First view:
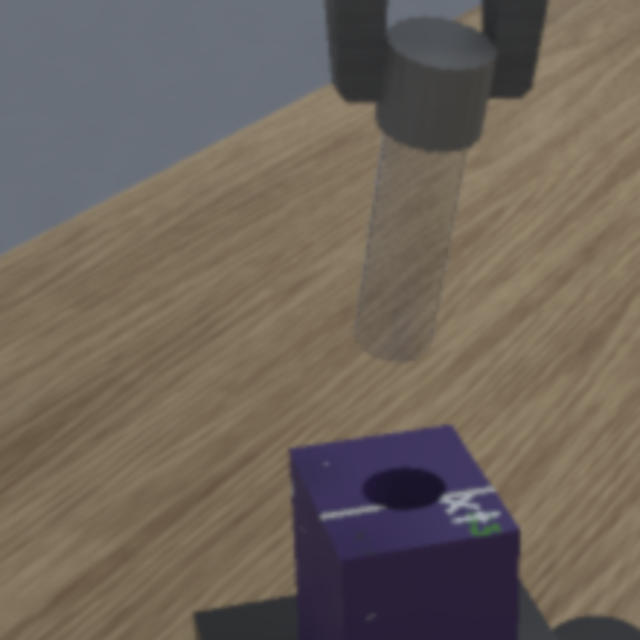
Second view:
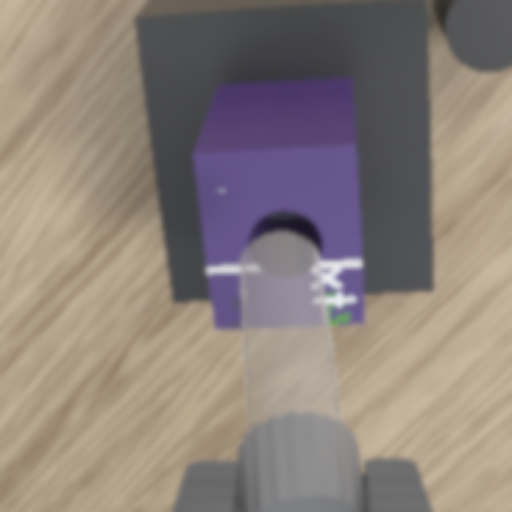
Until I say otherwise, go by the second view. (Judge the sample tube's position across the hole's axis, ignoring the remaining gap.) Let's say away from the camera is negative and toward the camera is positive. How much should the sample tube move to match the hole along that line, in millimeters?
-8 mm
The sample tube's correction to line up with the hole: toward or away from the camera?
Away
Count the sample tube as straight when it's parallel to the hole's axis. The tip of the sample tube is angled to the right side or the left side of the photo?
It is angled to the left side.
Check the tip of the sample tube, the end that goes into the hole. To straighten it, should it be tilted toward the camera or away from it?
Away from it
